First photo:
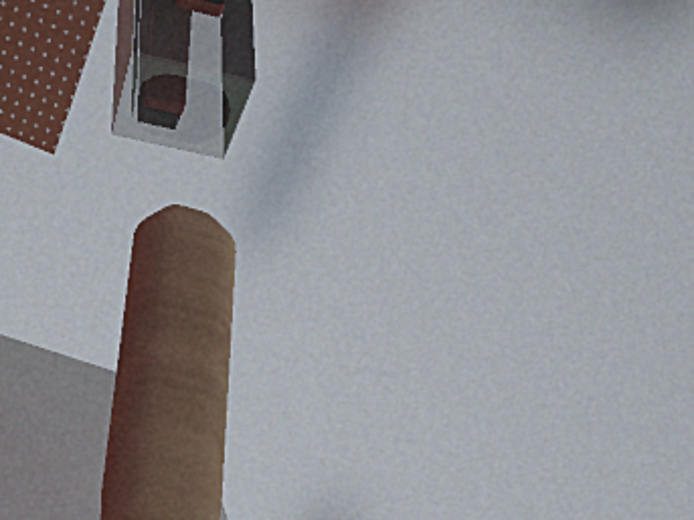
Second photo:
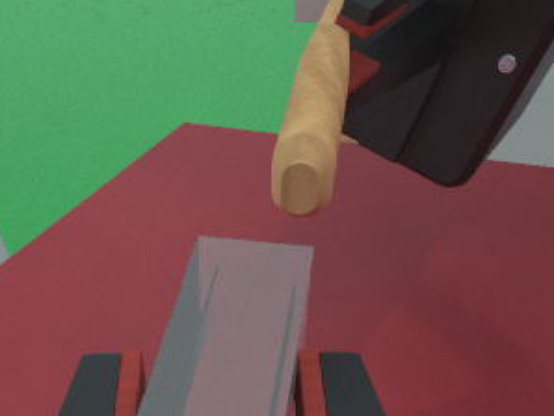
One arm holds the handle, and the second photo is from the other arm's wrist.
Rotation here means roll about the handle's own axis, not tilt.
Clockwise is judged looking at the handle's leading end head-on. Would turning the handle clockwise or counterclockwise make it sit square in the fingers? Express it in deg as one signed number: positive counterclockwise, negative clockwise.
-17
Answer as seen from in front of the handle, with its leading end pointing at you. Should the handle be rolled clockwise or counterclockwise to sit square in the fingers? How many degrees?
17 degrees clockwise
